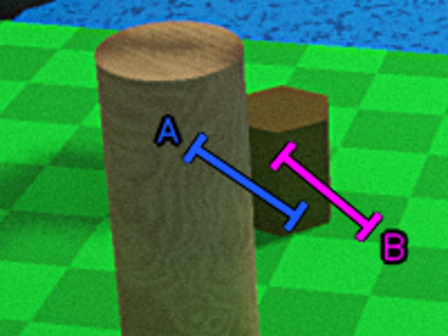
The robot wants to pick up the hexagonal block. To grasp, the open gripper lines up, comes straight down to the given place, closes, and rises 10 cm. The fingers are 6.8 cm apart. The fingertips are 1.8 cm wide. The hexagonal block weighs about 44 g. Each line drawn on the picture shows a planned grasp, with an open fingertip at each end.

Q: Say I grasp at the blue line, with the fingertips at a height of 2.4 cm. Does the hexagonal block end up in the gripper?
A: No
